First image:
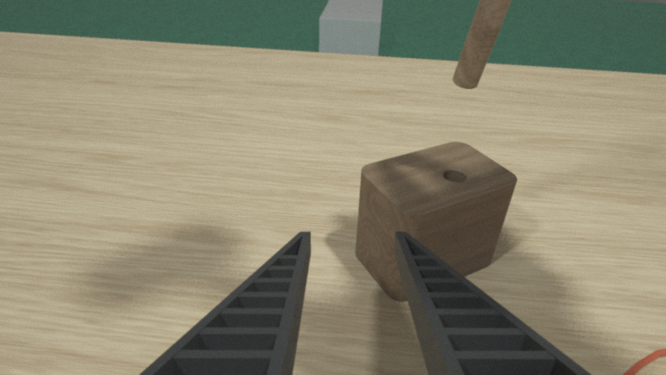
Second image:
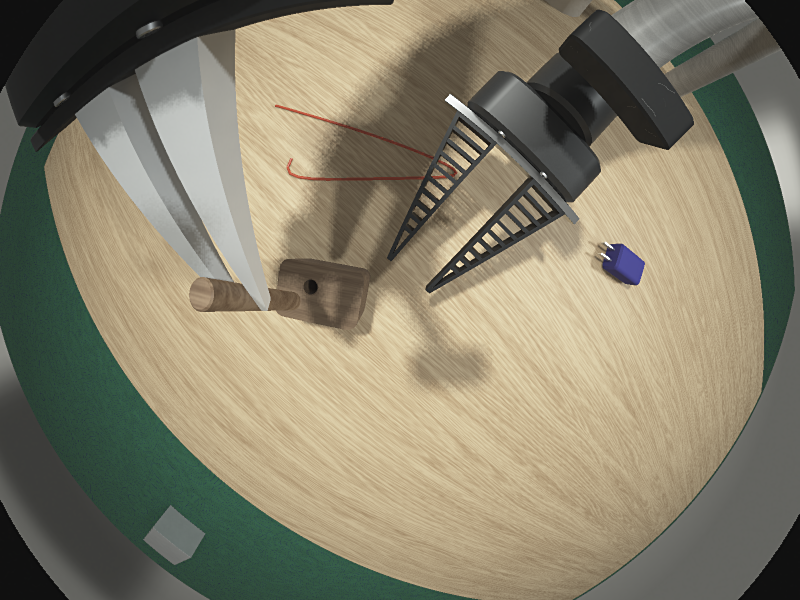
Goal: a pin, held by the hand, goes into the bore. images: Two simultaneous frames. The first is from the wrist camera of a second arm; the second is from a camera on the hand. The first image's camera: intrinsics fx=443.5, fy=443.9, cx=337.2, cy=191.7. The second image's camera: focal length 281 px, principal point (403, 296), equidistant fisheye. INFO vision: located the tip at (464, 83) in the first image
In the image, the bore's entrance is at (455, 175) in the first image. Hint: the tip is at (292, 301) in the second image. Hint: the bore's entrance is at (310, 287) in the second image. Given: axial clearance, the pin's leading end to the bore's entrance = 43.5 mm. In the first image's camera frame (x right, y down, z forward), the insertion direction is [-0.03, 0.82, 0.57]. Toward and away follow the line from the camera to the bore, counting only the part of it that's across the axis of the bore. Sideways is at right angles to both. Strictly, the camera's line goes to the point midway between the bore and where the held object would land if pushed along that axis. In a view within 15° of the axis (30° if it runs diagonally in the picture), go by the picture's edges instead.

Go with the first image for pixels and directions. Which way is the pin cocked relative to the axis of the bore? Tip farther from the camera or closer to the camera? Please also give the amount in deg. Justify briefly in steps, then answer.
If it were straight, the pin would be seen about 70° from end-on
It's seen about 65° from end-on
Its back end leans 70 - 65 = 5° closer to the camera, so its tip points farther from the camera
Answer: 5 degrees farther
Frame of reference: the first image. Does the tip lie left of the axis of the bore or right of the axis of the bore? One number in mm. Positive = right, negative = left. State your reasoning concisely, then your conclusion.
Tip at (464, 83), bore at (455, 175)
Gap along the axis ≈ 43.5 mm
Pushed straight in, it lands at (445, 173)
Its miss has a component of 9.5 px left
Scale that way ≈ 2.22 px/mm
Offset = 9.5 / 2.22 = 4.3 mm
Answer: -4.3
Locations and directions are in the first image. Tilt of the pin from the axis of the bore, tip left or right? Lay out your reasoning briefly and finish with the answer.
Tip at (464, 83)
30 mm back along its center line: (491, 9)
If it were straight, that would be at (480, 5)
The difference has a component of 12.3 px right
At about 2.83 px/mm, that's 12.3 / 2.83 = 4.3 mm
Its back end leans asin(4.3 / 30) = 8° that way, so its tip points left
Answer: left
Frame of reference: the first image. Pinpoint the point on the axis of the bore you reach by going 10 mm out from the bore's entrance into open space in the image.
(459, 156)
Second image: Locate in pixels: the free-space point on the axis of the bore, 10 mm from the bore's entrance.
(305, 288)
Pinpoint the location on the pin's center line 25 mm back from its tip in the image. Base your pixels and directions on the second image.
(275, 299)
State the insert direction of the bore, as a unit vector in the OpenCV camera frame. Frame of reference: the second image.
[-0.03, -0.13, 0.99]
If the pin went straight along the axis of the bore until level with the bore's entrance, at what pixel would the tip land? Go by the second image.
(313, 292)
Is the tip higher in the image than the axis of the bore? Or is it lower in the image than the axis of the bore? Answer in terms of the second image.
lower
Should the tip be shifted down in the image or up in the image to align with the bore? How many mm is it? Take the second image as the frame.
4.2 mm up
